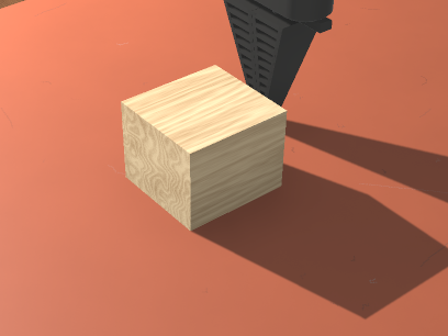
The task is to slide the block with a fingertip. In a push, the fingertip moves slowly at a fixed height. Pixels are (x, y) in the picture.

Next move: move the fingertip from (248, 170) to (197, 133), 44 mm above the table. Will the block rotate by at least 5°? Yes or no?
Yes
